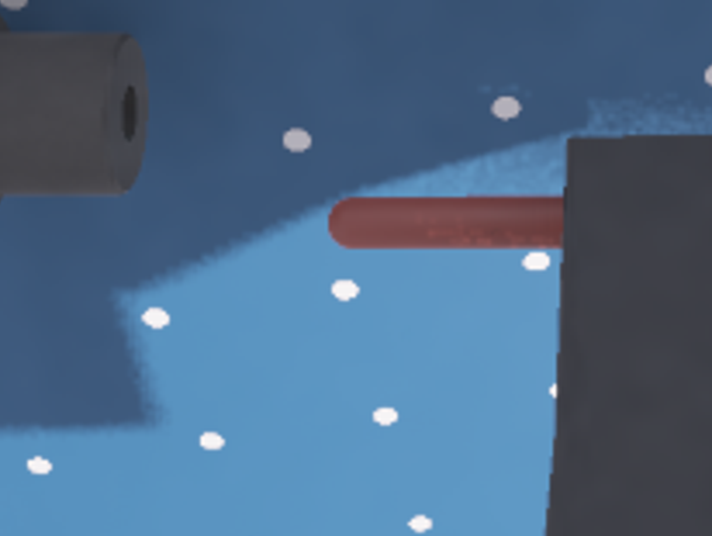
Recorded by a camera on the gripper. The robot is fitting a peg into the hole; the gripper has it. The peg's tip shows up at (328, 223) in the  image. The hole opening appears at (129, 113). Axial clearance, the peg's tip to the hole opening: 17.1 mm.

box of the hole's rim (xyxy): [122, 84, 136, 141]
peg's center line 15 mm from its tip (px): (506, 222)
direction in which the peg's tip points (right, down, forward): [-1.00, 0.00, -0.01]
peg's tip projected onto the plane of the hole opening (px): (122, 224)
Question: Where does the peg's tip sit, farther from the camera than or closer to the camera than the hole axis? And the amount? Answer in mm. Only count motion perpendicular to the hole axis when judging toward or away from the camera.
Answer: closer, 1.0 mm
